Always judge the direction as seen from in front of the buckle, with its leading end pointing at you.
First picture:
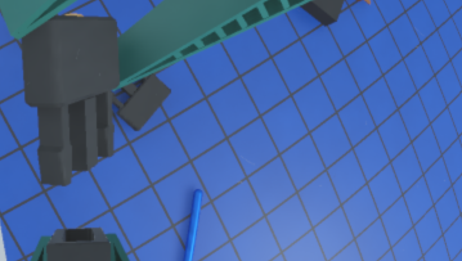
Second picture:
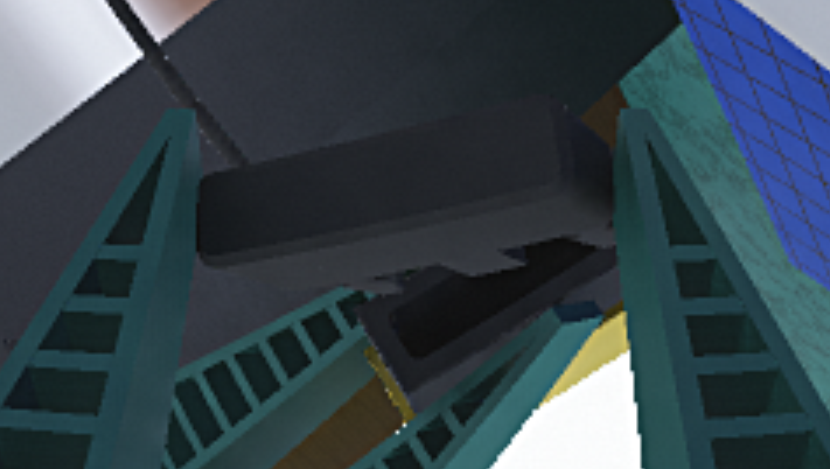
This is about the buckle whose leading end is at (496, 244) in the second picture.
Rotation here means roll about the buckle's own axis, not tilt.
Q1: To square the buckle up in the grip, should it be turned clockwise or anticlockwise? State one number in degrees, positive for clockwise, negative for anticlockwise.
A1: -8.2
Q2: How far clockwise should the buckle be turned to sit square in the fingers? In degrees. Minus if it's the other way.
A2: -8.2
